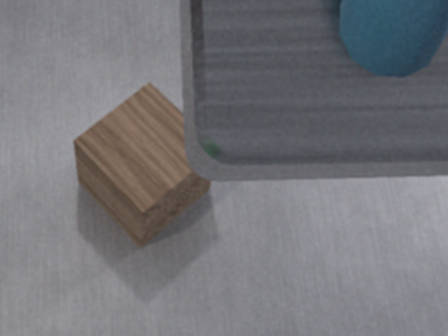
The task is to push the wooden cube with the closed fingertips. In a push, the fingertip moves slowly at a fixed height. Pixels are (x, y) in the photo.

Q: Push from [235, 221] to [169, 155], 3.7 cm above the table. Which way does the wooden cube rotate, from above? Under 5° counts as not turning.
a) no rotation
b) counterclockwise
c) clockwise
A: b
